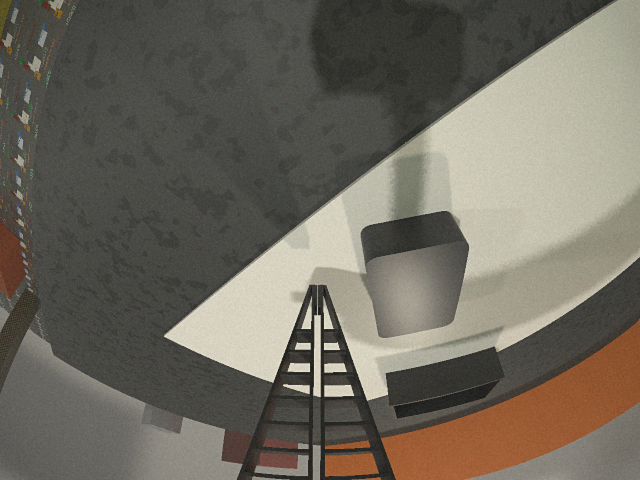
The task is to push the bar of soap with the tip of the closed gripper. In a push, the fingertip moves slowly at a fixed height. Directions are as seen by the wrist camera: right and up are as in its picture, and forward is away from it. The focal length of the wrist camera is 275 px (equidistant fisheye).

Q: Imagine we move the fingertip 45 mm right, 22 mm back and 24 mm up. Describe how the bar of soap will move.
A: It slides, and turns clockwise by about 30° (seen from above).
